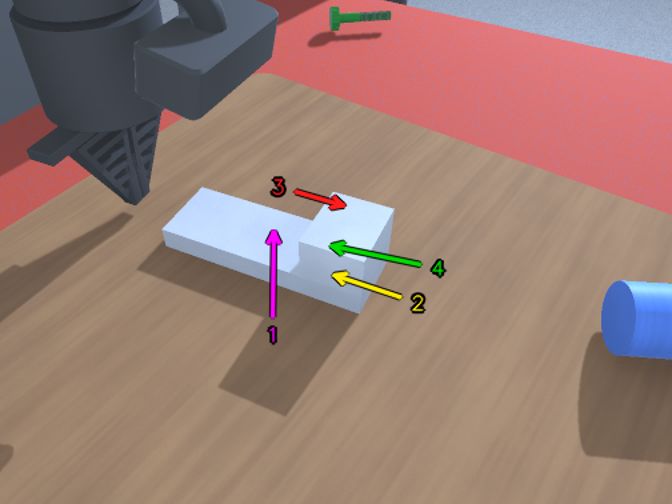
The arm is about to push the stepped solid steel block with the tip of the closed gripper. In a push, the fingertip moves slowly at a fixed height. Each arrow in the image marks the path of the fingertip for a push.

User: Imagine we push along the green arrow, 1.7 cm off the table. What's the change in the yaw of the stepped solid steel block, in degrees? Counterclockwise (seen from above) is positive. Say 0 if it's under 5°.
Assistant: 0
